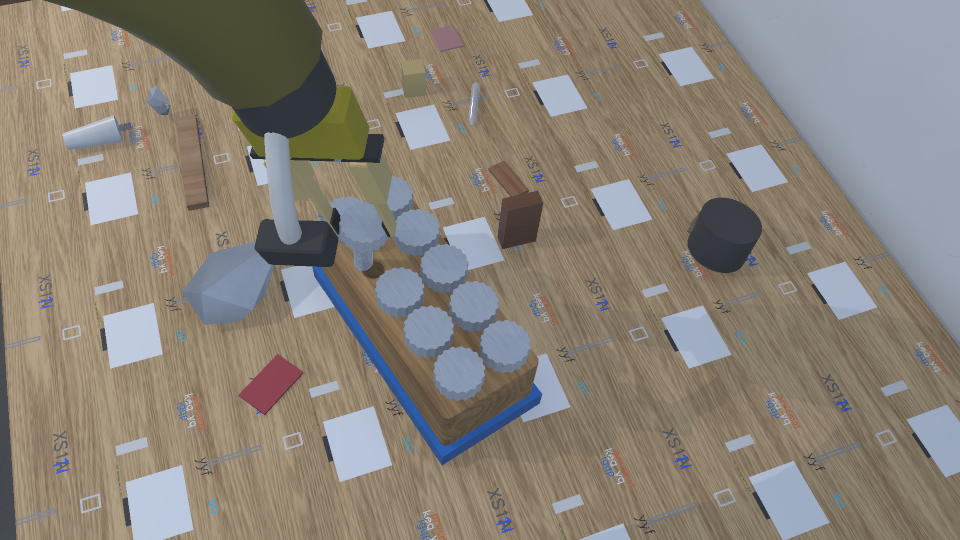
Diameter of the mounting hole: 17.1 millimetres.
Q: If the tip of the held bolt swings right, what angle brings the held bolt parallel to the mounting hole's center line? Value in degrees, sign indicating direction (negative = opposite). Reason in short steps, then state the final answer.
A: Tip at [363, 263]
50 mm back along its center line: [364, 228]
If it were straight, that would be at [359, 227]
The difference has a component of 5.0 px right
At about 1.3 px/mm, that's 5.0 / 1.3 = 3.8 mm
Its upper end leans asin(3.8 / 50) = 4° that way, so its tip points left
=> 4
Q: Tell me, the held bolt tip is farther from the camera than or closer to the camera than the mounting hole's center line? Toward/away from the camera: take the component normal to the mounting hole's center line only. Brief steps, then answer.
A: Tip at [363, 263], mounting hole at [374, 268]
Gap along the axis ≈ 6.6 mm
Pushed straight in, it lands at [363, 267]
Its miss has a component of 2.5 px farther from the camera
Scale that way ≈ 1.0 px/mm
Offset = 2.5 / 1.0 = 2.5 mm
=> farther
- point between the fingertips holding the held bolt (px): [365, 228]
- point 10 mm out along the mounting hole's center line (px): [373, 262]
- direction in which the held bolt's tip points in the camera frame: [-0.13, 0.53, 0.84]
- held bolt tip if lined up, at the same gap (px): [373, 264]
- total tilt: 5 degrees
